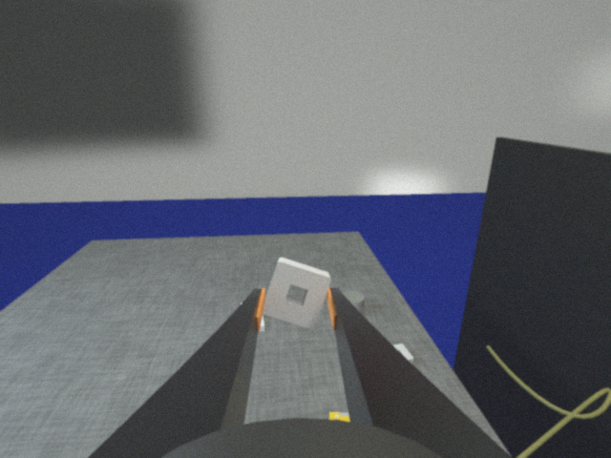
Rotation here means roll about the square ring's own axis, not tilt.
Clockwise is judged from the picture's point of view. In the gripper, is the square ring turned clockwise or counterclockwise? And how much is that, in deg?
Clockwise, 19°
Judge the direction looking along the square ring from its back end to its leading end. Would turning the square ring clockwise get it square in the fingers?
No
